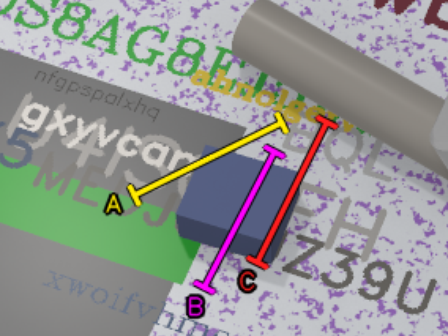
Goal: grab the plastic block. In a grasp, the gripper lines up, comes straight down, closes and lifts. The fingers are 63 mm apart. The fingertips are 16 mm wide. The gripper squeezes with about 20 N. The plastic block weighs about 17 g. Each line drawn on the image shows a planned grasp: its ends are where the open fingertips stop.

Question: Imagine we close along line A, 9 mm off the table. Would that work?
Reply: No.
